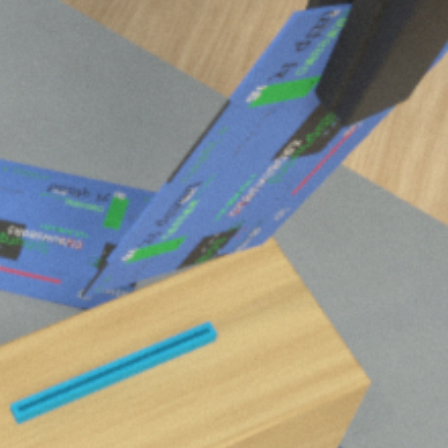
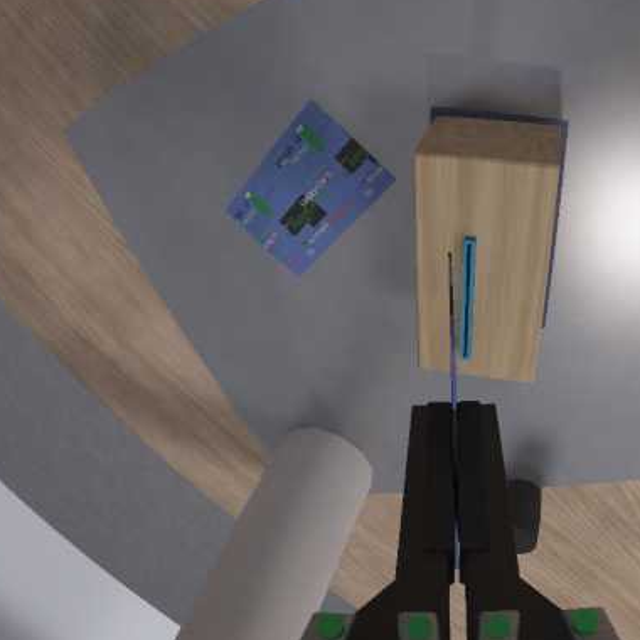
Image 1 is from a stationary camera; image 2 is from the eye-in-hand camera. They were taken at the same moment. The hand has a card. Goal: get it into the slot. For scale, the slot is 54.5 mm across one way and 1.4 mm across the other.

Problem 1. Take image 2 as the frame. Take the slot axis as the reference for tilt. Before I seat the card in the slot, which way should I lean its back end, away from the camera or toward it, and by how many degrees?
Away from the camera, by 21 degrees.

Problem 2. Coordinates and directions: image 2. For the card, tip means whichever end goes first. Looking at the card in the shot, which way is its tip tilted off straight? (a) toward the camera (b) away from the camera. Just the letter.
b

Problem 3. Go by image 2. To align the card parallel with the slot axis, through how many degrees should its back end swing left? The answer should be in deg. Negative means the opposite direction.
6

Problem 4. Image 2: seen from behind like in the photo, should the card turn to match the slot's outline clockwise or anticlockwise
clockwise

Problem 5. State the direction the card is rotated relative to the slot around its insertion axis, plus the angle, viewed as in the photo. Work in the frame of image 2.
counterclockwise, 4°

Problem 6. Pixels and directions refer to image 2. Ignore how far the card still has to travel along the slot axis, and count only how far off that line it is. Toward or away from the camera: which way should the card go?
Away from the camera

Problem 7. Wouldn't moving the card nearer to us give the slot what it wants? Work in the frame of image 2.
No
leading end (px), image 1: (176, 268)
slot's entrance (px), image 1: (115, 368)
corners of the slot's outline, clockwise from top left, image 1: (21, 405), (204, 328), (207, 332), (23, 409)
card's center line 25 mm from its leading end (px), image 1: (230, 206)
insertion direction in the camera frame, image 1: [-0.03, 0.44, 0.90]
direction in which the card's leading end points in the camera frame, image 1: [-0.39, 0.40, 0.83]
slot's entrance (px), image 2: (466, 304)
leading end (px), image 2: (451, 332)
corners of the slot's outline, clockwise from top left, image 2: (467, 246), (470, 246), (466, 355), (463, 355)
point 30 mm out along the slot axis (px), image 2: (453, 353)
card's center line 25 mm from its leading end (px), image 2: (452, 360)
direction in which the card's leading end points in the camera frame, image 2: [0.01, -0.32, 0.95]
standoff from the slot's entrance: 35.8 mm
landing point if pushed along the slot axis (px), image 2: (468, 274)
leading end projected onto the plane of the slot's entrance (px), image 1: (164, 347)
